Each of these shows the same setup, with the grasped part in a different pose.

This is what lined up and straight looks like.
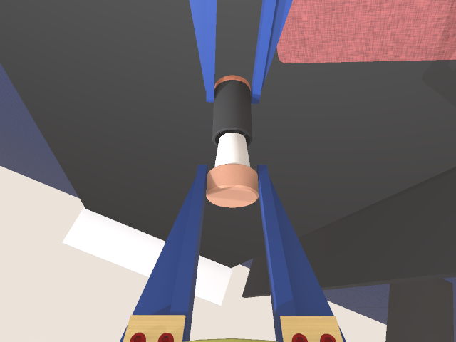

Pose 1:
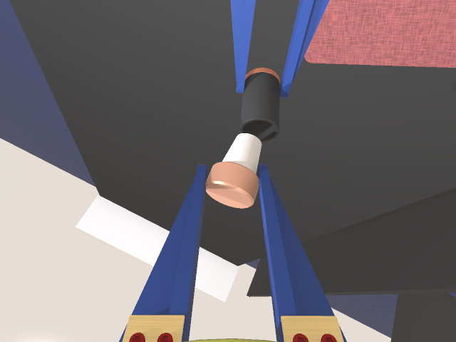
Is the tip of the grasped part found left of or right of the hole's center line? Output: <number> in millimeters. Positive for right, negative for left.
-5.9
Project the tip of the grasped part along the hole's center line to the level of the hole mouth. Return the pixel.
(249, 129)

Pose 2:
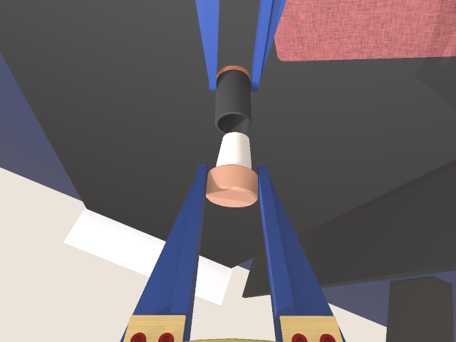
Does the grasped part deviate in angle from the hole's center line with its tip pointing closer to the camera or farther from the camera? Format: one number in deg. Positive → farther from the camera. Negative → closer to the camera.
-3
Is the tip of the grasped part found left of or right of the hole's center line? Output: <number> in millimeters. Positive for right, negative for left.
1.6
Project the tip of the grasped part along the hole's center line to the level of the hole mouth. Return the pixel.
(235, 116)
